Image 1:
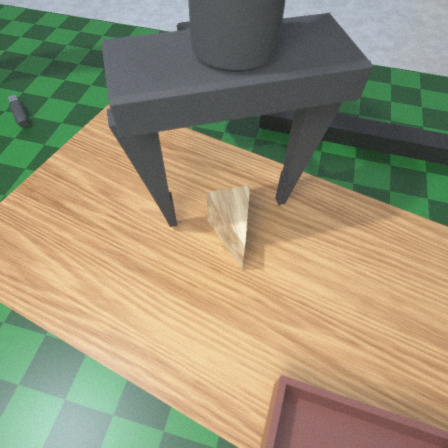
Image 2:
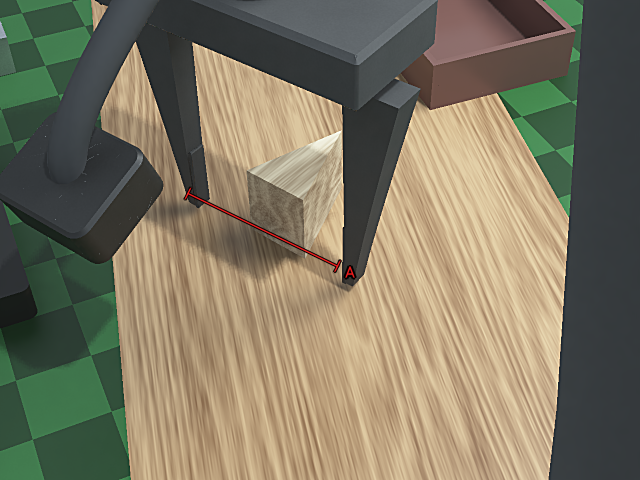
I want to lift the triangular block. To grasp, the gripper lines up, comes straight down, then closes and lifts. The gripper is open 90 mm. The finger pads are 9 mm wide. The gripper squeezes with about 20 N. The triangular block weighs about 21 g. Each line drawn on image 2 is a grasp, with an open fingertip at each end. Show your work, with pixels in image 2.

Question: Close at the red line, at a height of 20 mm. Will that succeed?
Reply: Open fingertips: (187, 193) and (337, 266)
Way in: clear.
Between the pads: nothing. They close 7 mm to the side of it.
Answer: No
